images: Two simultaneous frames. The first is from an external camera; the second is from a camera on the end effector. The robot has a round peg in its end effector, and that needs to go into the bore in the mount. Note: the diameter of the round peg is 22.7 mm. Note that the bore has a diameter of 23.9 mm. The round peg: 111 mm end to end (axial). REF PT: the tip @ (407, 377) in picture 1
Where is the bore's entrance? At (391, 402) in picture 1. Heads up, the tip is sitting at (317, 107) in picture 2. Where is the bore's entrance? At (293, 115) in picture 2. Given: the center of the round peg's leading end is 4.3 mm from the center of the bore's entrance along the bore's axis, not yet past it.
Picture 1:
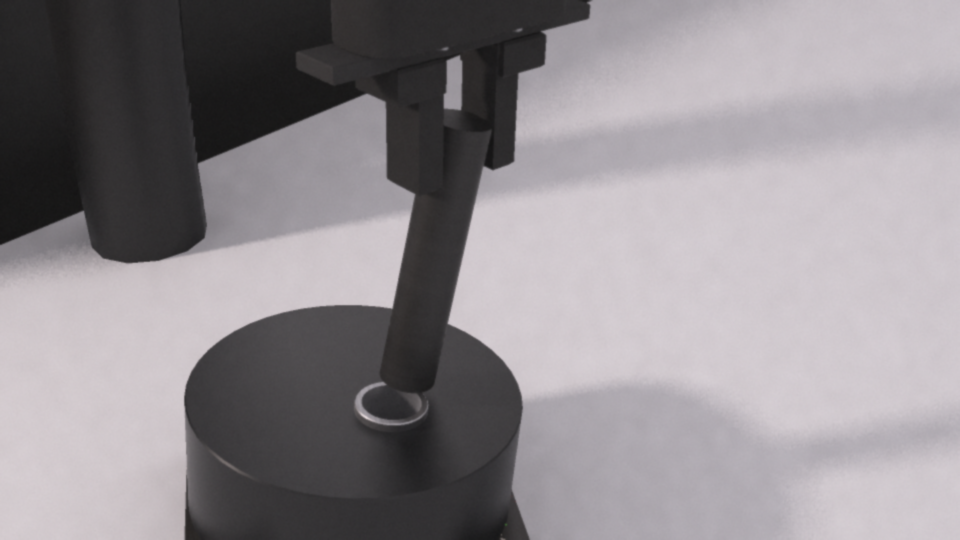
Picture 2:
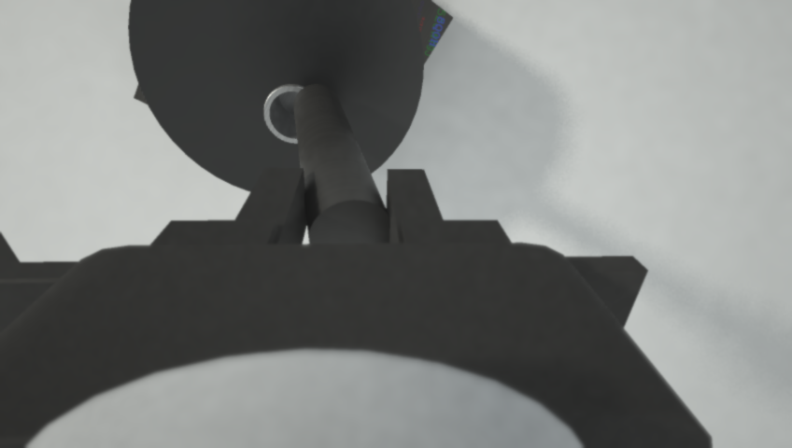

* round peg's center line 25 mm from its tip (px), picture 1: (418, 324)
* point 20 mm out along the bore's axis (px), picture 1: (394, 359)
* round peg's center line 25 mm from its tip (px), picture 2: (322, 125)
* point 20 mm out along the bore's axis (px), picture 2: (290, 127)
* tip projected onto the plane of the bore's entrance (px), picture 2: (317, 105)
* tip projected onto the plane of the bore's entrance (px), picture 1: (406, 386)
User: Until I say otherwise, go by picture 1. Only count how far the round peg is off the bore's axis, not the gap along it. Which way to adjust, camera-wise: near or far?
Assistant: Near.
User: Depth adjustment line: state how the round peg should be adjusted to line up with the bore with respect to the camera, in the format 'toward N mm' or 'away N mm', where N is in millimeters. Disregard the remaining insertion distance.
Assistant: toward 11.8 mm
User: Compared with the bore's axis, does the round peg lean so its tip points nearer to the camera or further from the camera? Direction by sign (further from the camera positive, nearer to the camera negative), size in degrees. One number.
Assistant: -2
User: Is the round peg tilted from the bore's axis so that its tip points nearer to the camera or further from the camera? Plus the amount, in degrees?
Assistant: nearer, 2°
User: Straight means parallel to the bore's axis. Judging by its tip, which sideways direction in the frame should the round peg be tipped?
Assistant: Right
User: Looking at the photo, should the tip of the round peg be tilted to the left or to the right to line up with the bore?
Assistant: To the right.
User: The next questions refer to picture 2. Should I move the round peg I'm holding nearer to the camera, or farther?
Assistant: I should move it farther.
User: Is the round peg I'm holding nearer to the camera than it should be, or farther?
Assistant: It's nearer than it should be.
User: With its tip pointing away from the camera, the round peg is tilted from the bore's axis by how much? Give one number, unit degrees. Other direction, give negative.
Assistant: -1
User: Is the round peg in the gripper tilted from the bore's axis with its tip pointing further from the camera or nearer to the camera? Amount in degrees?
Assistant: nearer, 1°
